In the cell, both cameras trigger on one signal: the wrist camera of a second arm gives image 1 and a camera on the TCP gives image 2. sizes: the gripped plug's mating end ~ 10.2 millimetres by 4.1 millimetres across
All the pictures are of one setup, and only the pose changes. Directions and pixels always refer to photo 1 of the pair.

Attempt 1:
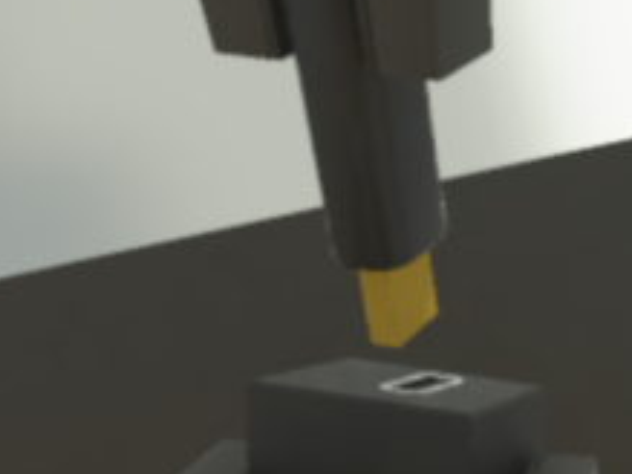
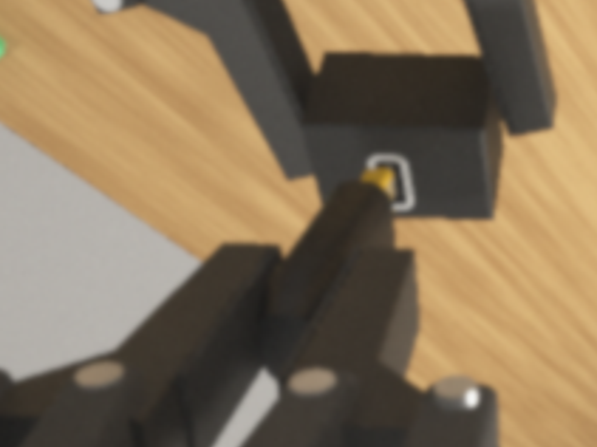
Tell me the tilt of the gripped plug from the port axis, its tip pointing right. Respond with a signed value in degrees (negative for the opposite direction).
+9
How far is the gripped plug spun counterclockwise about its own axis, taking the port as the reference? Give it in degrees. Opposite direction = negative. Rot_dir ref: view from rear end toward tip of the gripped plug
0
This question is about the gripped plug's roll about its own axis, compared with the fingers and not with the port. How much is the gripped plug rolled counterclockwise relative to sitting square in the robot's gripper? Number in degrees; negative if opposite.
0

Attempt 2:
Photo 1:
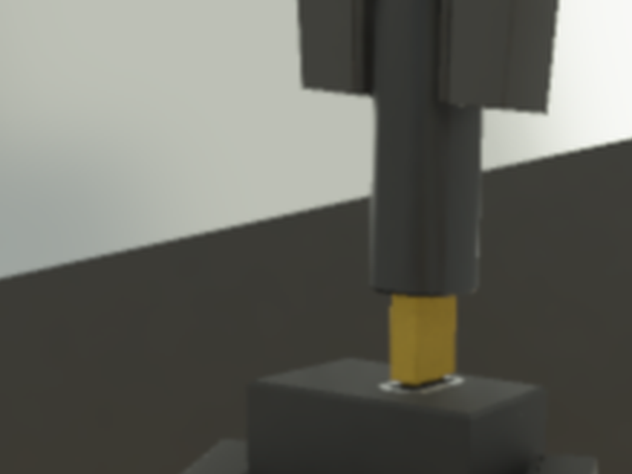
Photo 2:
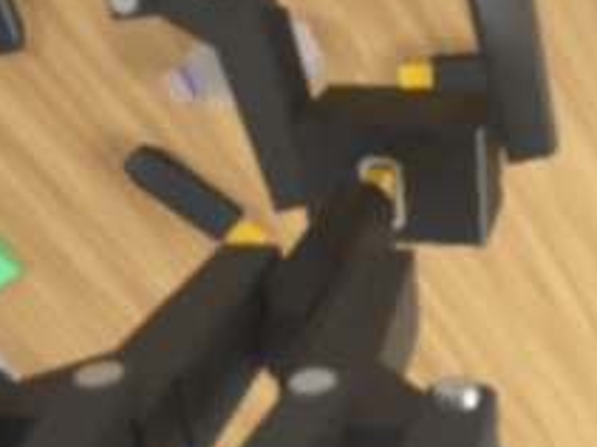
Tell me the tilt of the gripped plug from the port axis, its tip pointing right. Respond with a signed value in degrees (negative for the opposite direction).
0
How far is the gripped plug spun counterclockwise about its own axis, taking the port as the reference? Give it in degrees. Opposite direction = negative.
0
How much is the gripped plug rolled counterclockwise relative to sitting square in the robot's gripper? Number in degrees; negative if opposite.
0

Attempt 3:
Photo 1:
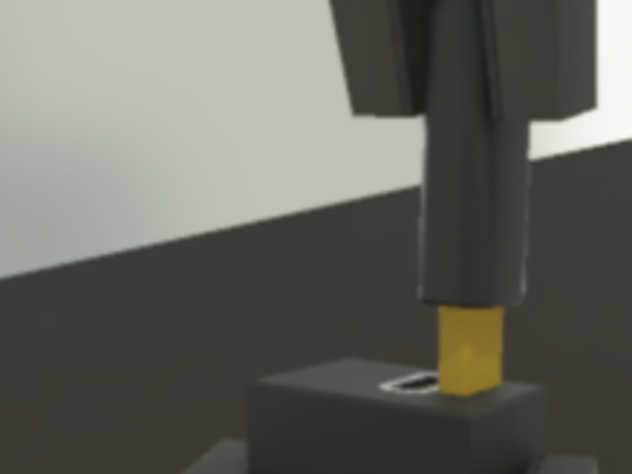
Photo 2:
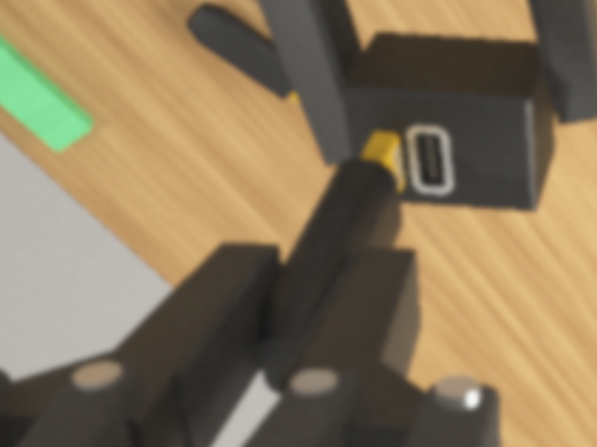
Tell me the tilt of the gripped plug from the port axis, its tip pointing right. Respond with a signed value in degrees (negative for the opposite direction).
0
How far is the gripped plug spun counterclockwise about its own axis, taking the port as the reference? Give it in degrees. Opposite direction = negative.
0
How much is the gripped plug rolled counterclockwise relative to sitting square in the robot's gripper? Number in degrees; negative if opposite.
0

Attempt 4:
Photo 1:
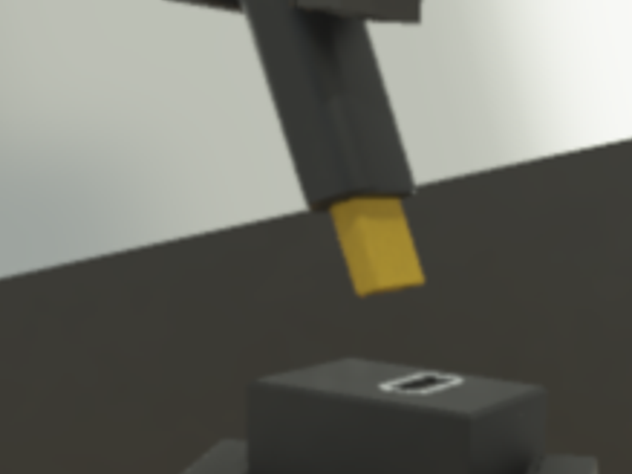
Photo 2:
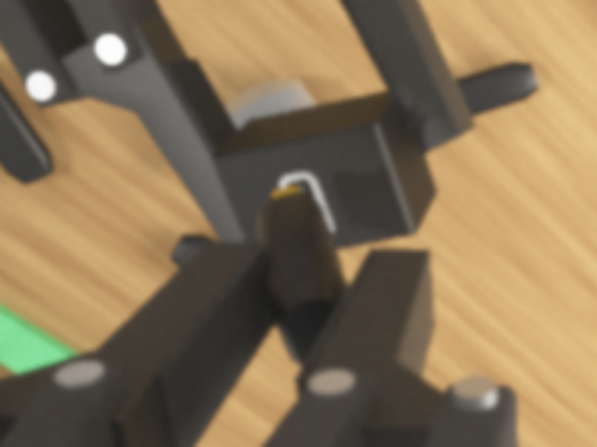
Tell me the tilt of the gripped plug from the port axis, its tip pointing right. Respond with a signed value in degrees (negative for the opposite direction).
+18
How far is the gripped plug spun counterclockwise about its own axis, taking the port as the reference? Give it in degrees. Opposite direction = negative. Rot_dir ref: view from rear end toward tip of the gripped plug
-1
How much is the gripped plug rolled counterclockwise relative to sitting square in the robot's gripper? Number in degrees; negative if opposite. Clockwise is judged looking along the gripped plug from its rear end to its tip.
+14
